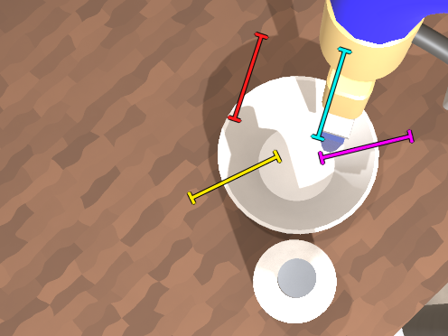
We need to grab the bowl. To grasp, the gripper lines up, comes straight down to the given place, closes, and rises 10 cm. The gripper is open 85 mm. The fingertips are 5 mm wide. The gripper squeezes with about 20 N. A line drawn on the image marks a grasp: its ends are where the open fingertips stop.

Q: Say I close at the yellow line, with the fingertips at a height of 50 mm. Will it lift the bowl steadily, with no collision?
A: No.
